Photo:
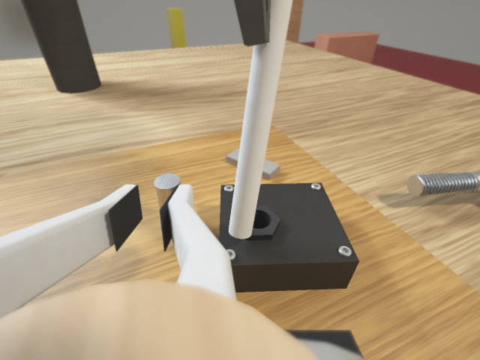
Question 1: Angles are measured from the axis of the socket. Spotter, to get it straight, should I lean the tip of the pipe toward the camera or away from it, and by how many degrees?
Away from the camera, 16°
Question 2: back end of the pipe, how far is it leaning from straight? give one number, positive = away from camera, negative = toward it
+16°
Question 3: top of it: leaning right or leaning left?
right
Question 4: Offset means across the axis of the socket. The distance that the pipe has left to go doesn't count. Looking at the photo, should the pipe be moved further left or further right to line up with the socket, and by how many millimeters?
Further right, 9.3 mm
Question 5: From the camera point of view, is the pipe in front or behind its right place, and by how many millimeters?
In front, 12.6 mm
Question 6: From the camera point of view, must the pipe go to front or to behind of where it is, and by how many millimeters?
To behind, 12.6 mm
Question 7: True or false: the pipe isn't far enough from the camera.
True
